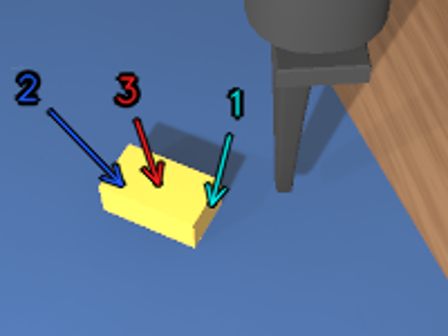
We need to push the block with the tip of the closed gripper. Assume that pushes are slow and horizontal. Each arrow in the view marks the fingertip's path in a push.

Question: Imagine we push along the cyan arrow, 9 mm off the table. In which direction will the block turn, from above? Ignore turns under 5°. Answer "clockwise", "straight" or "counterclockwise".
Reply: clockwise

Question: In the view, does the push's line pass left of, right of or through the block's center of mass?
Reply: Right of it

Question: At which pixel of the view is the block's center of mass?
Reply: [161, 195]

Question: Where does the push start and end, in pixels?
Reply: From [229, 135] to [211, 204]
